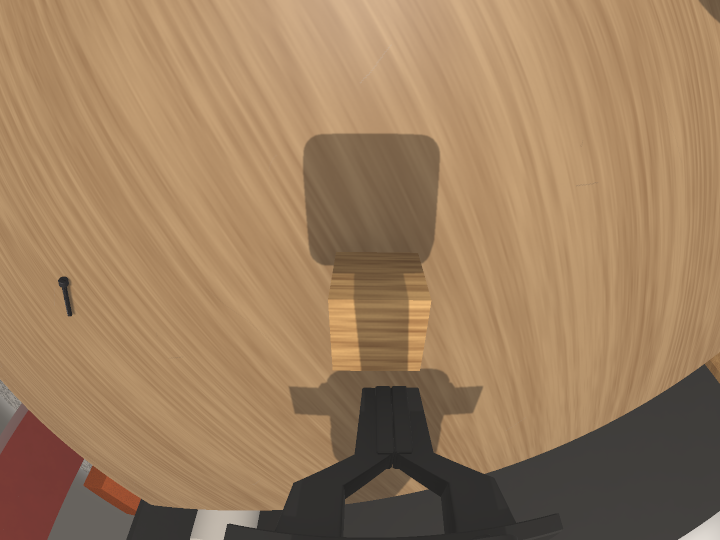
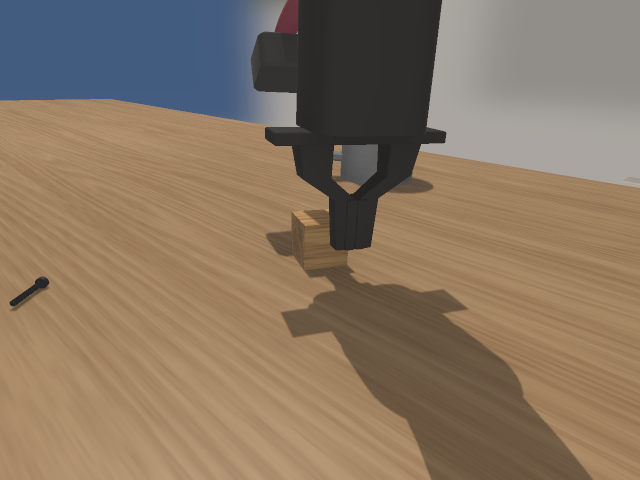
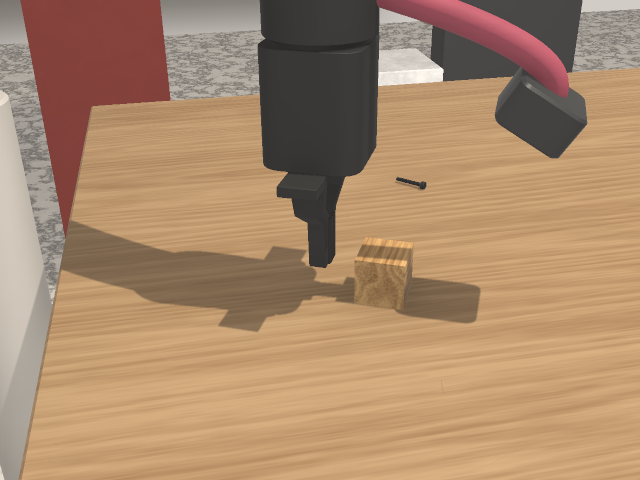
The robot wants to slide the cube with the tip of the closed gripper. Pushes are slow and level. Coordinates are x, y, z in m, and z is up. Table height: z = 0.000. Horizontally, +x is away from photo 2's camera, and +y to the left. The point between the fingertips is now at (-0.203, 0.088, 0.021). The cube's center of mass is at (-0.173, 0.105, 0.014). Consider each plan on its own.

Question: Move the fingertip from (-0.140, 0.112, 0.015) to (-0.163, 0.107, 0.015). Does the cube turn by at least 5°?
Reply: No.

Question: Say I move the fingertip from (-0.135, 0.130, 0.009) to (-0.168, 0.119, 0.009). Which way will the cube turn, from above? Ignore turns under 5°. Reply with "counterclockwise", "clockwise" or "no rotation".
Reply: counterclockwise

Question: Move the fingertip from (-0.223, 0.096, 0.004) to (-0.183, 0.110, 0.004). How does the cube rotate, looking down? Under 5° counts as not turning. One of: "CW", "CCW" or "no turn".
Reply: CW

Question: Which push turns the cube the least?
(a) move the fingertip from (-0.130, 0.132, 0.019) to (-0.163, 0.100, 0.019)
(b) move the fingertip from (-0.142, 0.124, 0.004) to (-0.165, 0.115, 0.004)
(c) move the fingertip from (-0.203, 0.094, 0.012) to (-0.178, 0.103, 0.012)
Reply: (c)

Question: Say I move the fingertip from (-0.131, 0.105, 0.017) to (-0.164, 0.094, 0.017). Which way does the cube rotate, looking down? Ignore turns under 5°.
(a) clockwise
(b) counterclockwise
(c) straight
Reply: a

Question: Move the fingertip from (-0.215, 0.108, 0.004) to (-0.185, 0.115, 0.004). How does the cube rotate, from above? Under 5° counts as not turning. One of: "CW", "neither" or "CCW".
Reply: CW

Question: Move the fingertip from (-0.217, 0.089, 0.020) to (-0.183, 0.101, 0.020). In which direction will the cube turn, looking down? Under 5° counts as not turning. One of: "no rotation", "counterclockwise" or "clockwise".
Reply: no rotation

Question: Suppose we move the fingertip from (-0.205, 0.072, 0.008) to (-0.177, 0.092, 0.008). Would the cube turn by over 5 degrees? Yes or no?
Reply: Yes

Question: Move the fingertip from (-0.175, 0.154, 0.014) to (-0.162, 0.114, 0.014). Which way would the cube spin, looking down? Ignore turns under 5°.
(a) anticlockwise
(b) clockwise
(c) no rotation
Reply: b

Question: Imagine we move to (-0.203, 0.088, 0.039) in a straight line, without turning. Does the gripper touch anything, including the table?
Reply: No

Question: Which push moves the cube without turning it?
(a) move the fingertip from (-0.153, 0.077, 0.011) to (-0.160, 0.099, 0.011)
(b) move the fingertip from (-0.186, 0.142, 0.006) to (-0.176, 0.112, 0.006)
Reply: (b)

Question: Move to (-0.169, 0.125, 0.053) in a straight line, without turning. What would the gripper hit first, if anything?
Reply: Nothing
